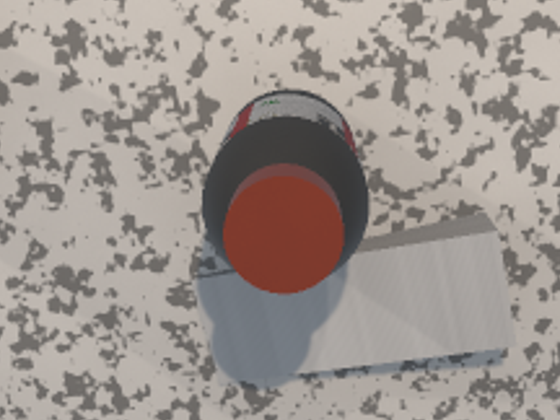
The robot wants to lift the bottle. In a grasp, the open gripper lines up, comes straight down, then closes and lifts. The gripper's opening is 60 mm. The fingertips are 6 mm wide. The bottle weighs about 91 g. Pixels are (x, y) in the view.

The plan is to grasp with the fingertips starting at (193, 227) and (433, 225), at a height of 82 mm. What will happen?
It's held firmly, and lifts cleanly.
